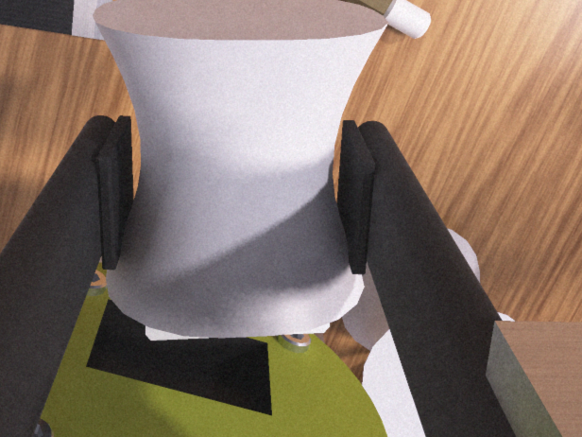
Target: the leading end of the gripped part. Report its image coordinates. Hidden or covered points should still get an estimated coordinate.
(233, 306)

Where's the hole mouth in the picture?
(184, 353)

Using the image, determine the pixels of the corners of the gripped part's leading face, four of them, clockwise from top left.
(151, 282), (303, 277), (323, 332), (150, 340)

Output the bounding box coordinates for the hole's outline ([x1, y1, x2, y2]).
[85, 299, 272, 415]

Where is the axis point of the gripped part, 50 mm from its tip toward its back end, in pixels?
(238, 26)

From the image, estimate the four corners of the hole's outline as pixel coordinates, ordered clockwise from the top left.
(108, 299), (267, 342), (272, 415), (85, 366)

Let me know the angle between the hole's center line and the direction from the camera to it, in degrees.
55°

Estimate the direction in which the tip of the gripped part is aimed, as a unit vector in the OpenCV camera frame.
[-0.02, 0.94, 0.34]

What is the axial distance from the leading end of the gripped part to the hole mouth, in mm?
10.9 mm

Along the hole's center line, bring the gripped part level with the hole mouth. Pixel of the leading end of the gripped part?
(215, 355)

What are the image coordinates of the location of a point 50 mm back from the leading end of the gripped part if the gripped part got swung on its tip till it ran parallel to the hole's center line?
(329, 40)

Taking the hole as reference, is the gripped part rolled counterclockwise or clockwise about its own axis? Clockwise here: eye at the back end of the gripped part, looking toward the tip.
Counterclockwise

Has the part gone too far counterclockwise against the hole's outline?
Yes

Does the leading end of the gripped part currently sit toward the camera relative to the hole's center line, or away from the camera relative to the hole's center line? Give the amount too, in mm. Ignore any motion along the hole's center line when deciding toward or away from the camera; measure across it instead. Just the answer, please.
Away, 2.7 mm

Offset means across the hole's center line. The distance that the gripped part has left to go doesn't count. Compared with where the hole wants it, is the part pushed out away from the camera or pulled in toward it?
Pushed out

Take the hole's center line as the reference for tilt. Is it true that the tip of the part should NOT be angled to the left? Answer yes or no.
no

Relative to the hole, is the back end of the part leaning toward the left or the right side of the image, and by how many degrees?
Toward the left side, 16 degrees

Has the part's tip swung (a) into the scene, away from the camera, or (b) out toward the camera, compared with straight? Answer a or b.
a

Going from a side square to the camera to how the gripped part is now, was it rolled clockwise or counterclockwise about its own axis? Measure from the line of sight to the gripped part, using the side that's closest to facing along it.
Counterclockwise

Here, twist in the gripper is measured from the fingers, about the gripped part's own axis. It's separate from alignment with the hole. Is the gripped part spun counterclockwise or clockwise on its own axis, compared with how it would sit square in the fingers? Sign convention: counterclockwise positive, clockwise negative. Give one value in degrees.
6

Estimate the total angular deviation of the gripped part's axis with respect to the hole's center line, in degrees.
17°
